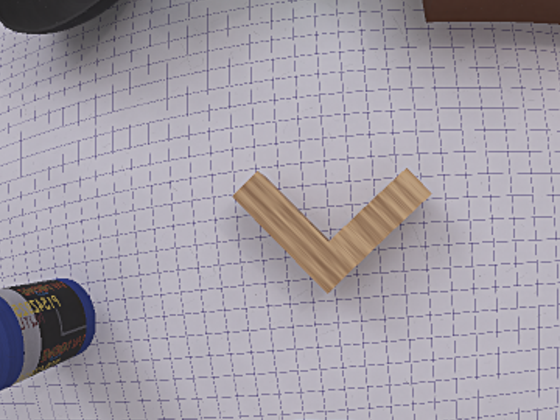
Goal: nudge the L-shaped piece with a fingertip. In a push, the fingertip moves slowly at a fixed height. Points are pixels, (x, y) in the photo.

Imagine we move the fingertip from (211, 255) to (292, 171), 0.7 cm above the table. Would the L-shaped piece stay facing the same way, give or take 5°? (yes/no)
no
